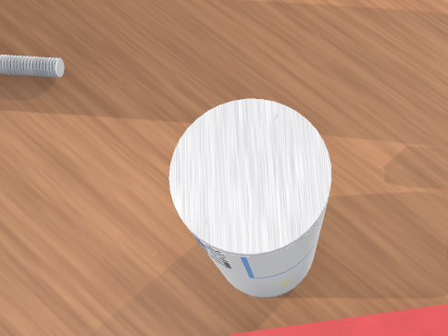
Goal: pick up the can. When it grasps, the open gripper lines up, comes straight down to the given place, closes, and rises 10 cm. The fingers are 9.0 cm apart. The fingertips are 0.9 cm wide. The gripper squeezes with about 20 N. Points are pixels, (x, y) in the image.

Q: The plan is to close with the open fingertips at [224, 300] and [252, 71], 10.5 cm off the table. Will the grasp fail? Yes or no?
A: No
